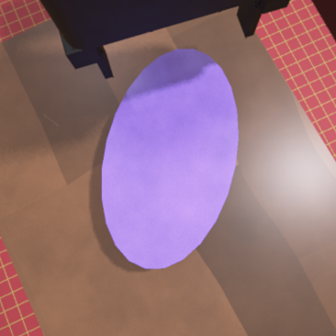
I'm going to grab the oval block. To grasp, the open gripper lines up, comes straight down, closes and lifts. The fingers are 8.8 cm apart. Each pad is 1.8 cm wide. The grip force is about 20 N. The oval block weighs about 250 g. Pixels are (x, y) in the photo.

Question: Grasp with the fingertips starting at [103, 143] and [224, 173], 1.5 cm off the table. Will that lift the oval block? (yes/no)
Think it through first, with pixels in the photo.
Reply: Way in: a finger hits the oval block at [230, 158].
Answer: no
